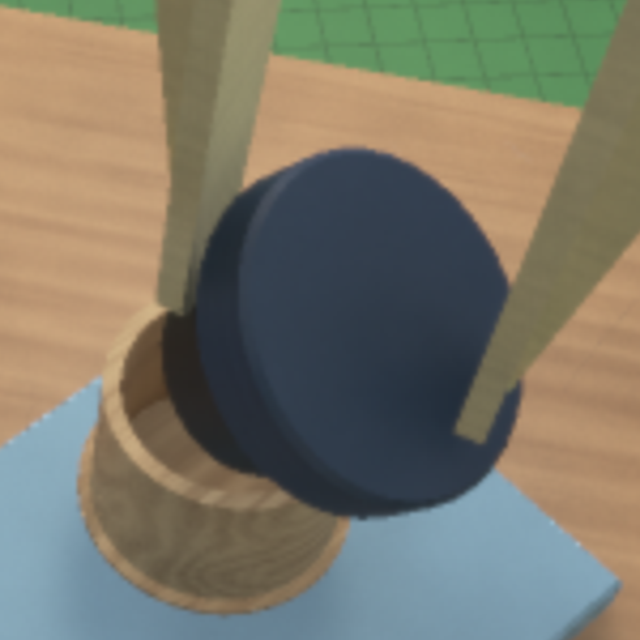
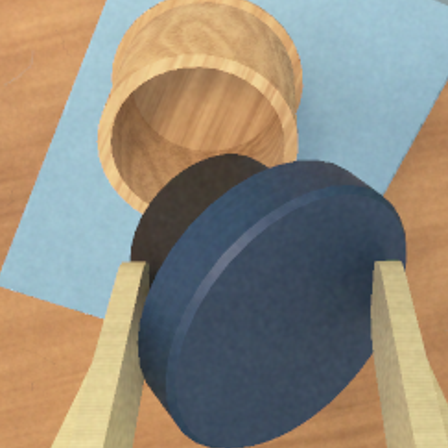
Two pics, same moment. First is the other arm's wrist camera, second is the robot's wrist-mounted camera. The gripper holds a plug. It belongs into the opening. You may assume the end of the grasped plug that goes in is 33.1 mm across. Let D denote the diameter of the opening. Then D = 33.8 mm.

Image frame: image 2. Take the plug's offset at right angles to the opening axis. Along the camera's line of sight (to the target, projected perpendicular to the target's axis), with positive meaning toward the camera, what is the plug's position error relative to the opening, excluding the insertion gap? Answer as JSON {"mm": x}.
{"mm": -6.4}
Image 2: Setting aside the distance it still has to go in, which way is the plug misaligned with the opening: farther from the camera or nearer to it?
Farther
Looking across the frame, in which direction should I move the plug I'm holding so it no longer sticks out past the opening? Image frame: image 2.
To the left.
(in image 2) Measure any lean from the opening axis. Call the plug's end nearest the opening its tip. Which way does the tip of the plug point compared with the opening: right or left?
Left
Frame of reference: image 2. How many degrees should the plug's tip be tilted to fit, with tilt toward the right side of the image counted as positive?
35°
